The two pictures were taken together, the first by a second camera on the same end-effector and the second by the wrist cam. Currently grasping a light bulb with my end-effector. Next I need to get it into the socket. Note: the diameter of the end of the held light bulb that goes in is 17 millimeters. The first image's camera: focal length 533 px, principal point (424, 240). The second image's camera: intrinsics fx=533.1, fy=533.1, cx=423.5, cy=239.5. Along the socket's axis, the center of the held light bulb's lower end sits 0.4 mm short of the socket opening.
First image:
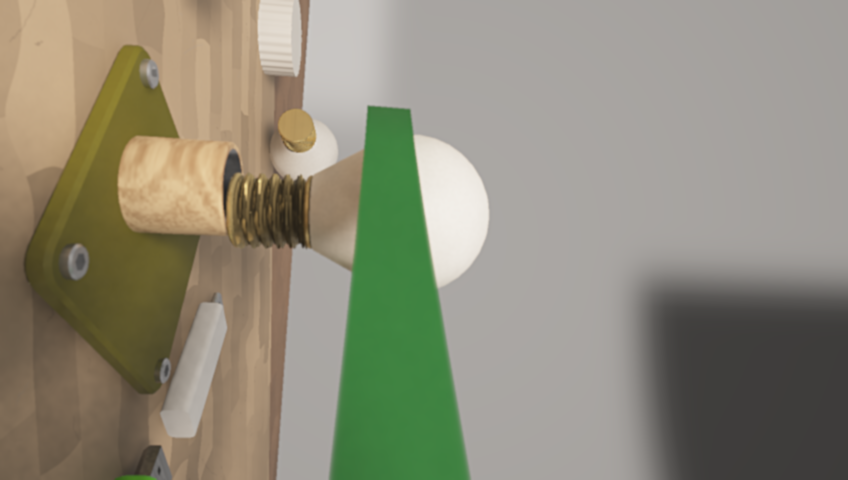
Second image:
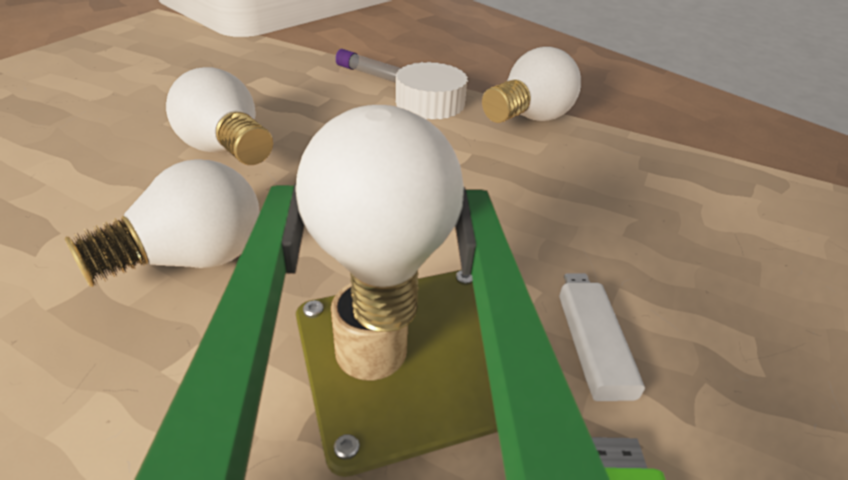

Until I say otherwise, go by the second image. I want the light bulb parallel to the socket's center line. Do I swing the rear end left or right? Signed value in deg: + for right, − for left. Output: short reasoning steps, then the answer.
Leading end at (385, 309)
50 mm back along its center line: (379, 140)
If it were straight, that would be at (386, 141)
The difference has a component of 7.6 px left
At about 4.97 px/mm, that's 7.6 / 4.97 = 1.5 mm
Its rear end leans asin(1.5 / 50) = 2° that way, so its leading end points right
So: +2
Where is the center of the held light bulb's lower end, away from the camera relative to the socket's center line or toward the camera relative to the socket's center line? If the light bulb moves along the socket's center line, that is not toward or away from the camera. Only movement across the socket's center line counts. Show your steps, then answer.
The second image: leading end at (385, 309), socket at (370, 304)
The first image: leading end at (235, 210), socket at (233, 189)
Let g be the gap along the axis, d the offset away from the second image's camera, and s the offset to the right in the second image
s ≈ 4.1 mm
In the second image it looks -1.3 mm out along the axis: 0.68 g + 0.73 d - 0.02 s = -1.3
In the first image it looks 0.6 mm out along the axis: 0.97 g + 0.19 d + 0.14 s = 0.6
Solving: g = 0.4 mm, d = -2.1 mm
So: Toward
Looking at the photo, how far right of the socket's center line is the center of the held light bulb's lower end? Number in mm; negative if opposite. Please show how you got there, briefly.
Leading end at (385, 309), socket at (370, 304)
Gap along the axis ≈ 0.4 mm
Pushed straight in, it lands at (385, 310)
Its miss has a component of 15.7 px right
Scale that way ≈ 3.8 px/mm
Offset = 15.7 / 3.8 = 4.1 mm
So: +4.1
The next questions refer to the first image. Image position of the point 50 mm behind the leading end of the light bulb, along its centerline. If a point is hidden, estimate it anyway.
(461, 216)
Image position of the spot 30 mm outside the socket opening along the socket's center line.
(372, 197)
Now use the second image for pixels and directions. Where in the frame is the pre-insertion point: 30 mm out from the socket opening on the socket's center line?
(368, 215)
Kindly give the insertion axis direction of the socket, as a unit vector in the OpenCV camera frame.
[-0.05, 0.76, 0.65]
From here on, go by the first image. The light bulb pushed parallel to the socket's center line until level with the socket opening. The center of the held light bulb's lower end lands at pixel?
(233, 210)
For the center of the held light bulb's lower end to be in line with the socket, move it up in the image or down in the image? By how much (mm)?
Up, 4.5 mm
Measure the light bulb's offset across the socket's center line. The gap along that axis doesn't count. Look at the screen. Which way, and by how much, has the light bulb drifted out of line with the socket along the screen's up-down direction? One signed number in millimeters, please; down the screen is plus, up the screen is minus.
+4.5 mm
